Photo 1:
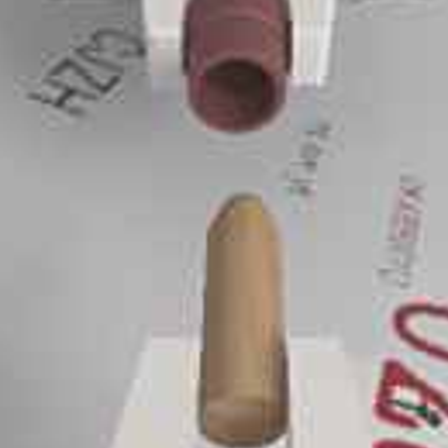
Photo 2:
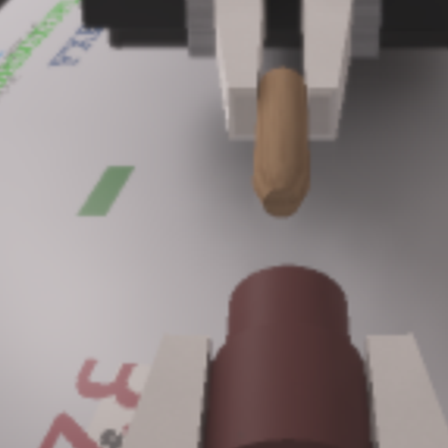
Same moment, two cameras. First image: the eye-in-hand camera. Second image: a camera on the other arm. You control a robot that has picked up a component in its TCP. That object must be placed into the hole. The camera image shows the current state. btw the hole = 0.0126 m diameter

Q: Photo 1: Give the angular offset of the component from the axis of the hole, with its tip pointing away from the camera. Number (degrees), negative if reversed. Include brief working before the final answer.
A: If it were straight, the component would be seen about 38° from end-on
It's seen about 38° from end-on
Its tail end leans 38 - 38 = 0°
Answer: 0
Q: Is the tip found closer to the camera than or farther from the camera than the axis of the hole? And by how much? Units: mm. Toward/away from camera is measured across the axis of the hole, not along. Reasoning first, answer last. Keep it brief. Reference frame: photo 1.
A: Photo 1: tip at (243, 209), hole at (236, 93)
Photo 2: tip at (281, 203), hole at (288, 306)
Let g be the gap along the axis, d the offset away from photo 1's camera, and s the offset to the right in photo 1
s ≈ 1.1 mm
In photo 1 it looks 15.8 mm out along the axis: 0.52 g + 0.86 d - 0.01 s = 15.8
In photo 2 it looks 16.6 mm out along the axis: 0.69 g - 0.72 d - 0.01 s = 16.6
Solving: g = 26.5 mm, d = 2.3 mm
Answer: farther, 2.3 mm
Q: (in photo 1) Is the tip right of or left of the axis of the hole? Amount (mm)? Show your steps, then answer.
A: Tip at (243, 209), hole at (236, 93)
Gap along the axis ≈ 26.5 mm
Pushed straight in, it lands at (243, 107)
Its miss has a component of 7.1 px right
Scale that way ≈ 6.31 px/mm
Offset = 7.1 / 6.31 = 1.1 mm
Answer: right, 1.1 mm
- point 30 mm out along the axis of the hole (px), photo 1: (235, 211)
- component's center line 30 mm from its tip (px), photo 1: (243, 373)
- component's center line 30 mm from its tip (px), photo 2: (282, 108)
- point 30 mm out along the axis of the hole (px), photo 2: (288, 178)
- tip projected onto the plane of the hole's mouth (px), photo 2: (280, 320)
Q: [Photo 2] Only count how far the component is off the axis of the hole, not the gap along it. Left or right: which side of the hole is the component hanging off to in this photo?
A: left
